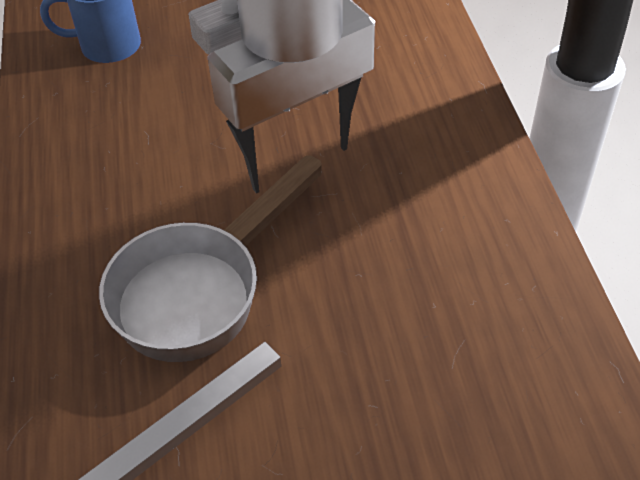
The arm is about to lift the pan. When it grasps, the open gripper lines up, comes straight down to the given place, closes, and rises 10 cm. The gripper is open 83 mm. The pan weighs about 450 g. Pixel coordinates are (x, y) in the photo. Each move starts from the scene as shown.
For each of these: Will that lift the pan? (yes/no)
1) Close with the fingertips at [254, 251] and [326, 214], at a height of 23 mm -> no
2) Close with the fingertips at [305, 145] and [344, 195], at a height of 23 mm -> no
